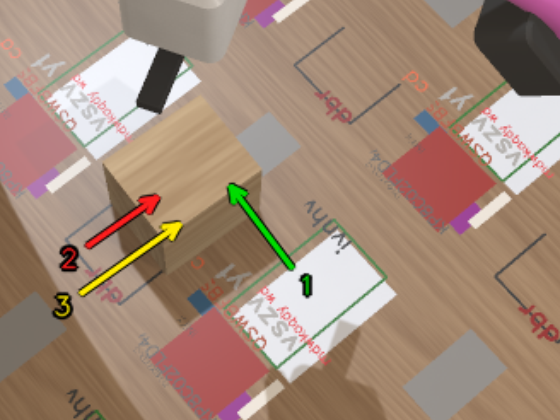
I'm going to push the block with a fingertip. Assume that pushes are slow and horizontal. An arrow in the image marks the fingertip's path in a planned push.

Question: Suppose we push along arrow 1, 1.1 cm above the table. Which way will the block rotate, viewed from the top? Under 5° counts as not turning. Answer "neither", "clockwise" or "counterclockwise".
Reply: counterclockwise
